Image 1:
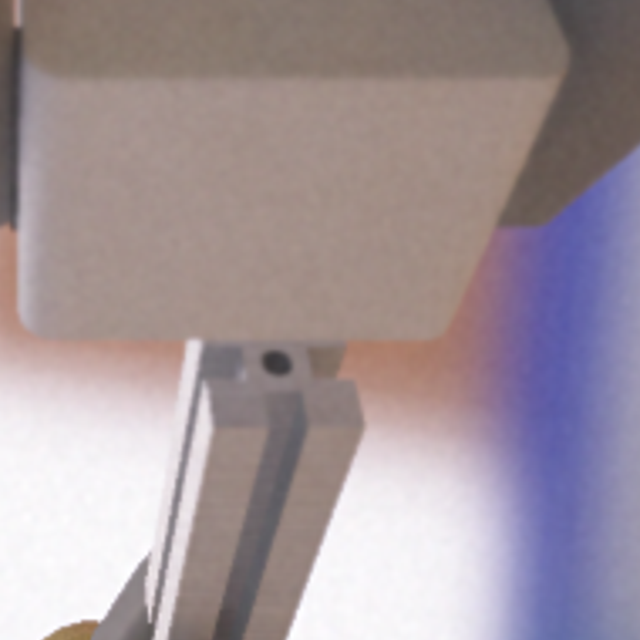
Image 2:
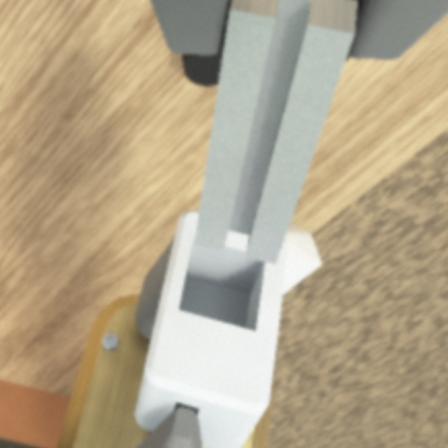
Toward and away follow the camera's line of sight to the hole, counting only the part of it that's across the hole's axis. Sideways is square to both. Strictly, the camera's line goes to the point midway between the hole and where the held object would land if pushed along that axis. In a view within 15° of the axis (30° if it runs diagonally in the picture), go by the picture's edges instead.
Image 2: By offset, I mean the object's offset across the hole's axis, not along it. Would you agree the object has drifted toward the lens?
No
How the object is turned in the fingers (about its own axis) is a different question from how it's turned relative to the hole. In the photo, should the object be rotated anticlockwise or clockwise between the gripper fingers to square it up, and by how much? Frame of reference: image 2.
It should be rotated 13° anticlockwise between the fingers.
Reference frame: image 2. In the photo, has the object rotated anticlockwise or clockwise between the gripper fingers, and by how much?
It has rotated 13° clockwise between the fingers.
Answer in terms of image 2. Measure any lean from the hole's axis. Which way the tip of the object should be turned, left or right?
It should be turned to the left.
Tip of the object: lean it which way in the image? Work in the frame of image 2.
Left
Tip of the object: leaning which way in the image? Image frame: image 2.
Right
